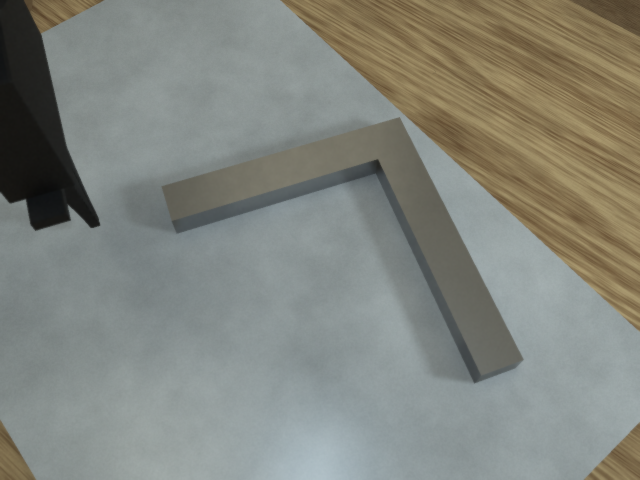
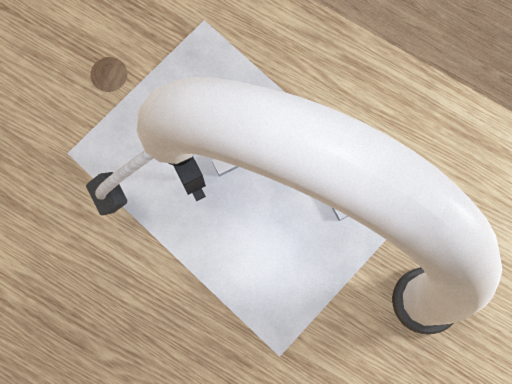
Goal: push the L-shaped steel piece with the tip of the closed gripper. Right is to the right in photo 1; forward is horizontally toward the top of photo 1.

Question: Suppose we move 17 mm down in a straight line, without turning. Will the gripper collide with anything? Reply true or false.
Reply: true
